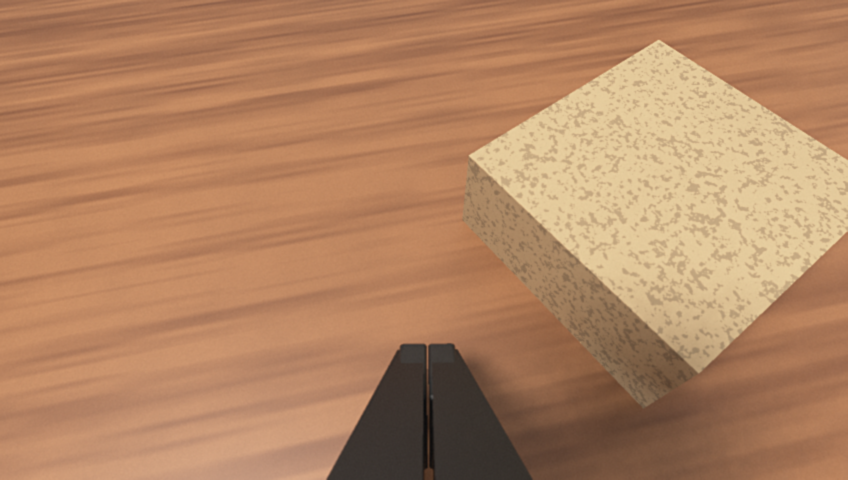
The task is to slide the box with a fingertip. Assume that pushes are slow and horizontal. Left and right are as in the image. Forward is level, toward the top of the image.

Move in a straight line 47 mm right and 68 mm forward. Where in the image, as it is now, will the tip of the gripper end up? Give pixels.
[577, 159]

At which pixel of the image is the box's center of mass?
[651, 206]

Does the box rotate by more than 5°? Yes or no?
Yes

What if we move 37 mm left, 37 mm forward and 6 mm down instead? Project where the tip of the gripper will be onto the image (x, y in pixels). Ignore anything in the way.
[299, 257]

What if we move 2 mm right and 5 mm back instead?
[436, 396]
